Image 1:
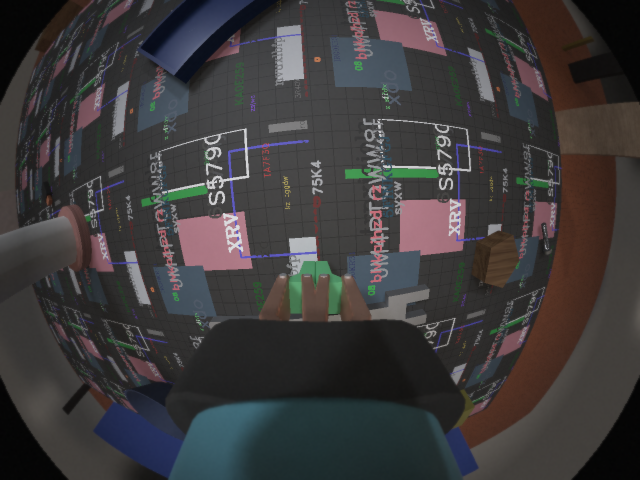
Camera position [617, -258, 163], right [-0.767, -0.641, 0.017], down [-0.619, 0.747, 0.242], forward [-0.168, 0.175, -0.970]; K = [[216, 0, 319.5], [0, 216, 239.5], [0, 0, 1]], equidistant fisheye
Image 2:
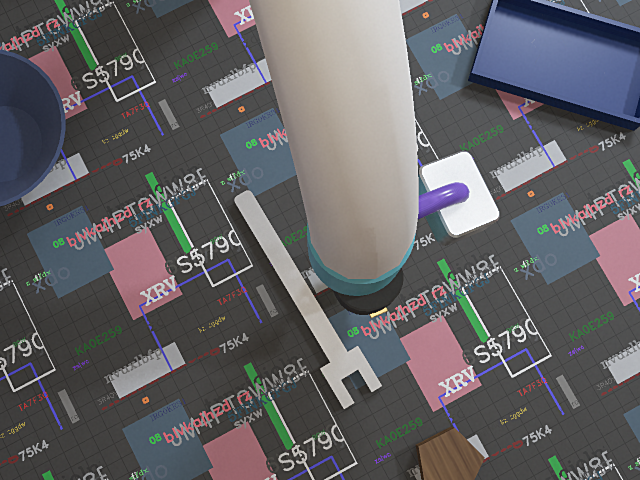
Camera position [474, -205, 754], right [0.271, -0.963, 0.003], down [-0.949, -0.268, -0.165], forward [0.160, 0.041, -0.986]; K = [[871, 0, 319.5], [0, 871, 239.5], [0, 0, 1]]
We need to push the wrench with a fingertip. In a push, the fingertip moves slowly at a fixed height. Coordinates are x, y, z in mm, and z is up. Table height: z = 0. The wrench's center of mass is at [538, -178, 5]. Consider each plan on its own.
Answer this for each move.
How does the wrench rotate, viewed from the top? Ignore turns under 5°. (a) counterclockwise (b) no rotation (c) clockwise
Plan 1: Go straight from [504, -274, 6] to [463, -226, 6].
c
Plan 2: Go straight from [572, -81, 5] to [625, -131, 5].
c
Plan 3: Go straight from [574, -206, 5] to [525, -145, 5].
a
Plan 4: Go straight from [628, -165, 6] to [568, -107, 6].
a
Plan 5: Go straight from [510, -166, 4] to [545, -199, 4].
a
